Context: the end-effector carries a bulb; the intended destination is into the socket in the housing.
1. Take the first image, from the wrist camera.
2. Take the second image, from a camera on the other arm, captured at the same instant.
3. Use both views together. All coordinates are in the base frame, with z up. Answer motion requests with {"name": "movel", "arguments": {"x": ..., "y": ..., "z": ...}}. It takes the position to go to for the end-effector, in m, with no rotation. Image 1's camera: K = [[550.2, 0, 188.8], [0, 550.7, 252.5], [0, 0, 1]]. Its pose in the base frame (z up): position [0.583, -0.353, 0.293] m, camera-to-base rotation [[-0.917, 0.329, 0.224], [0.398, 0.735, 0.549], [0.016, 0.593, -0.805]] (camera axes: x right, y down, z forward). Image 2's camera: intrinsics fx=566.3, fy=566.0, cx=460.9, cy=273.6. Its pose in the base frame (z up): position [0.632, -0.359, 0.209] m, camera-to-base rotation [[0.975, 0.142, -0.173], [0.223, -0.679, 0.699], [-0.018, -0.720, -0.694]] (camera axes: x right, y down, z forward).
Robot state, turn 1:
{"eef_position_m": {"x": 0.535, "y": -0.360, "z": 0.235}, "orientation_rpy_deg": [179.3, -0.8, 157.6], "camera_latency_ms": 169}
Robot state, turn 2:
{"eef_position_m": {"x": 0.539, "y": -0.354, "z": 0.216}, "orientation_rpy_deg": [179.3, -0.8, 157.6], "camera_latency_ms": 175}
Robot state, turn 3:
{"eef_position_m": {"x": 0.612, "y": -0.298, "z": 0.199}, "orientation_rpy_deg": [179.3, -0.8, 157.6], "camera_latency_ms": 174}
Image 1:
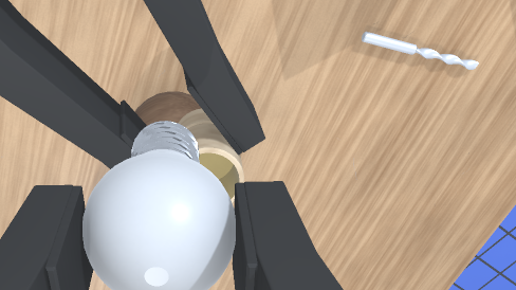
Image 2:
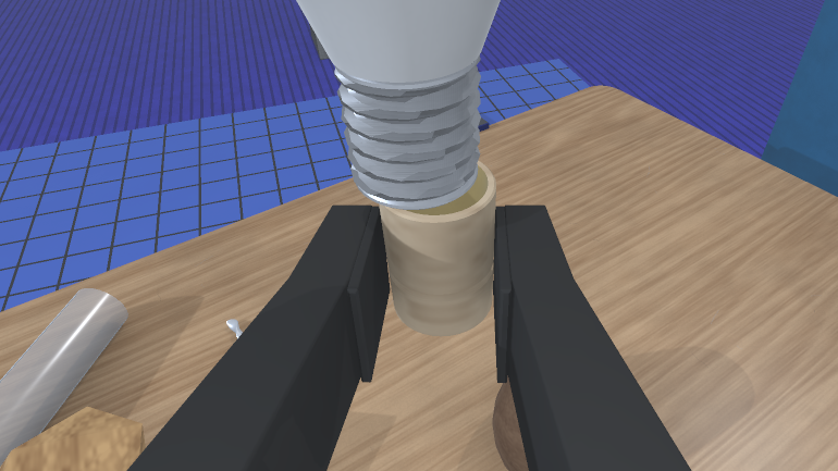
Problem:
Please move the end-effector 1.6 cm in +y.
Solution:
{"name": "movel", "arguments": {"x": 0.612, "y": -0.282, "z": 0.199}}
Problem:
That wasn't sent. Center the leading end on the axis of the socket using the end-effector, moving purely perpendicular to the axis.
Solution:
{"name": "movel", "arguments": {"x": 0.609, "y": -0.277, "z": 0.199}}
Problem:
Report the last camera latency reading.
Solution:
174 ms
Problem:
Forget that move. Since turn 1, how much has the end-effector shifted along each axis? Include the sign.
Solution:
{"x": 0.077, "y": 0.062, "z": -0.036}
